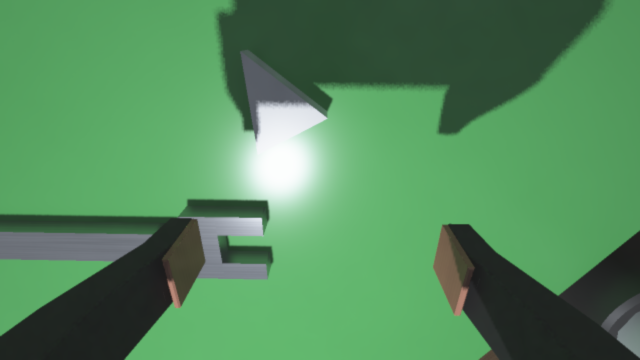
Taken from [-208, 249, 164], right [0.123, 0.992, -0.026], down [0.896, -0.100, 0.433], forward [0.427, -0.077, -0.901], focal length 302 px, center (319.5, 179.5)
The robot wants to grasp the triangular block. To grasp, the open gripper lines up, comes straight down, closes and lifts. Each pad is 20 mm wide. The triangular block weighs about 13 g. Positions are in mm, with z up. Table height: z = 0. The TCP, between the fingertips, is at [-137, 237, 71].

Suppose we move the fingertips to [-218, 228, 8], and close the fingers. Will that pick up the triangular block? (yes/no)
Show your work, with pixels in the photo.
Open fingertips: [185, 15] and [378, 17]
Their height above the table: 8 mm
Way in: clear.
Between the pads: nothing. They close 4 mm to the side of it.
Answer: no

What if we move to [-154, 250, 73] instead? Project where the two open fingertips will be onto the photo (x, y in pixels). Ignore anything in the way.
[224, 200] and [480, 206]

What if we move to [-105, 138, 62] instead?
[31, 301] and [215, 306]

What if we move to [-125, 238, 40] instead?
[236, 220] and [417, 224]

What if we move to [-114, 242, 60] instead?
[237, 265] and [437, 270]
